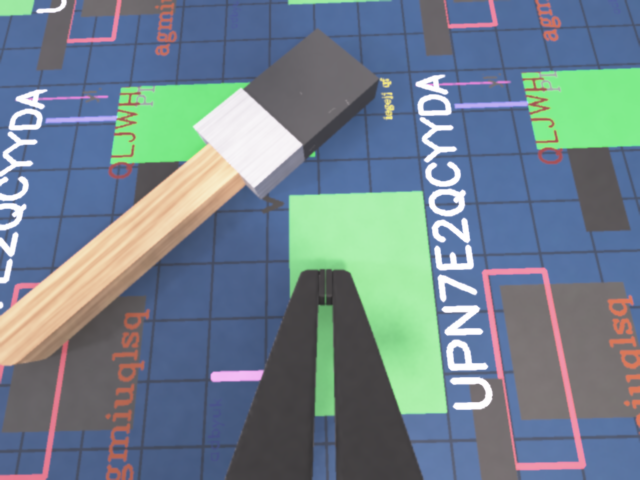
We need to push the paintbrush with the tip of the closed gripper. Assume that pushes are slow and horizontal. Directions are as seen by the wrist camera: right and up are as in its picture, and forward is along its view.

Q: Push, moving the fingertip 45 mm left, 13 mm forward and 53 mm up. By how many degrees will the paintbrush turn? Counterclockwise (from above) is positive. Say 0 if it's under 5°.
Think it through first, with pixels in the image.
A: The push goes from (325, 273) to (221, 146).
In the image, it goes mostly up.
The center of mass is at (221, 169).
The push's line passes right of the center of mass.
Pushing up, right of the center of mass, turns it counterclockwise.
Answer: 16

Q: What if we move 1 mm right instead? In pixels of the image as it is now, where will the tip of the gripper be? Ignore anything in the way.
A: (327, 273)

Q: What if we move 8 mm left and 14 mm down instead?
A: (305, 308)

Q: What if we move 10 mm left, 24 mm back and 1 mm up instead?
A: (293, 277)
